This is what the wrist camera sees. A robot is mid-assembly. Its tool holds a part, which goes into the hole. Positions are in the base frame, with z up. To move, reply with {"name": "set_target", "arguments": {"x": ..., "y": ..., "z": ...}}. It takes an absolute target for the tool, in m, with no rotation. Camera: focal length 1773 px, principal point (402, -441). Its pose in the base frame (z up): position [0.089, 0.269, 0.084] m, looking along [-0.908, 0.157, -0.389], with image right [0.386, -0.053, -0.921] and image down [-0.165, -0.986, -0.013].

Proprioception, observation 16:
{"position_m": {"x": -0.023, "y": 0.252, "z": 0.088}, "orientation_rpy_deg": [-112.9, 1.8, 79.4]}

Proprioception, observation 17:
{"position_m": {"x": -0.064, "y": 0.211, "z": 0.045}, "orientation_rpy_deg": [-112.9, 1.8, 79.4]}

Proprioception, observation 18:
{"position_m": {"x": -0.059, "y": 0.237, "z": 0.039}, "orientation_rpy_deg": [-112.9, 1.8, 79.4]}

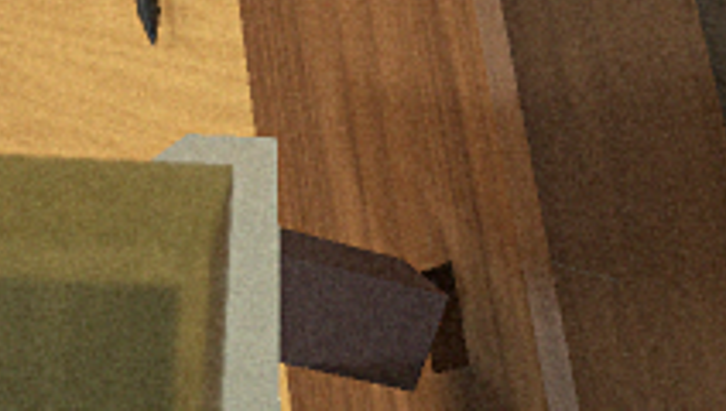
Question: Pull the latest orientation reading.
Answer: [-112.9, 1.8, 79.4]
